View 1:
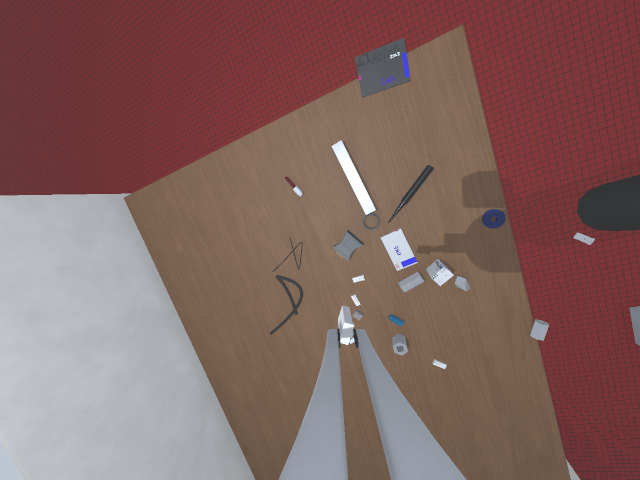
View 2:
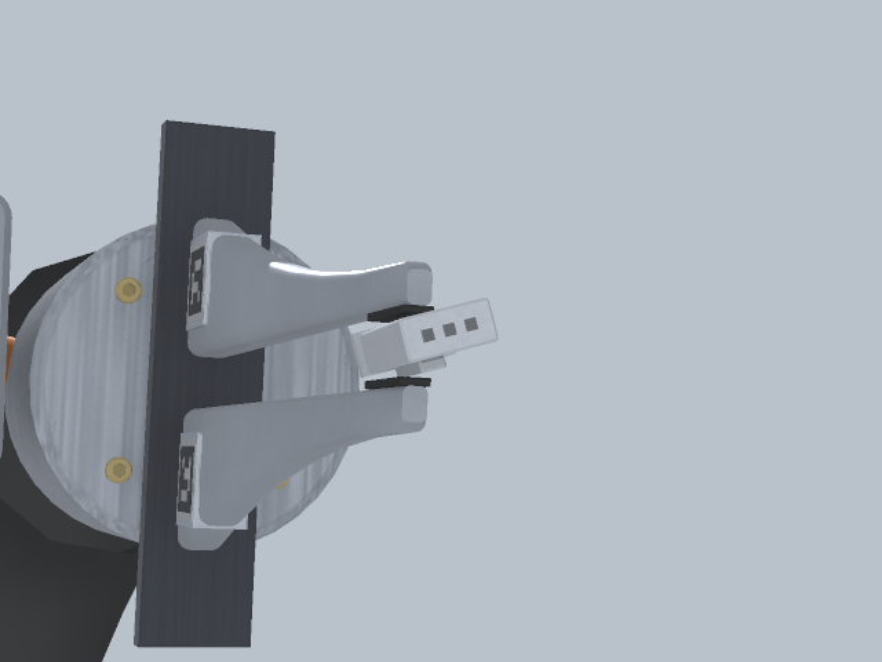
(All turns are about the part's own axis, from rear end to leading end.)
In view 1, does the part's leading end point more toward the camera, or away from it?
away
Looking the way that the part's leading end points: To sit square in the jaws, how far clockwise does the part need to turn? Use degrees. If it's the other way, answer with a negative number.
-17.0
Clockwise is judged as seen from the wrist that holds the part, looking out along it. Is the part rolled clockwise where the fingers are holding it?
yes
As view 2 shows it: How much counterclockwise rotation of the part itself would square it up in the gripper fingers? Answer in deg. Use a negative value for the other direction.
-17.0
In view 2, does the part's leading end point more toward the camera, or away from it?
toward
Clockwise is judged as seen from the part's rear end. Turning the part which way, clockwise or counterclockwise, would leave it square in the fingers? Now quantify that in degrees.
17.0° counterclockwise
